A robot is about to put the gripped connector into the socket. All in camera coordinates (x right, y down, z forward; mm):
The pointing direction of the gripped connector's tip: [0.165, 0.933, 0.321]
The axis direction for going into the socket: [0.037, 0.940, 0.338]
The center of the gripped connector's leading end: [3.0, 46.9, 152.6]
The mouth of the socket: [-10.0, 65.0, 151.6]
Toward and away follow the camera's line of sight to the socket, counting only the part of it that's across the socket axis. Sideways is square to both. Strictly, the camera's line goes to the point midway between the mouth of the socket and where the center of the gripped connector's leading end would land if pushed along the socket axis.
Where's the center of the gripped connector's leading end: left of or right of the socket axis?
right

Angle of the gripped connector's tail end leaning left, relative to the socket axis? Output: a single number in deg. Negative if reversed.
+7

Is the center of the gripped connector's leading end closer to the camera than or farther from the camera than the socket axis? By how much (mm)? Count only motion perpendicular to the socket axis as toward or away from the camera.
6.3 mm farther

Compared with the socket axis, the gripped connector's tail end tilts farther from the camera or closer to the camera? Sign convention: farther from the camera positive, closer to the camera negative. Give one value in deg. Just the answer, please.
+1
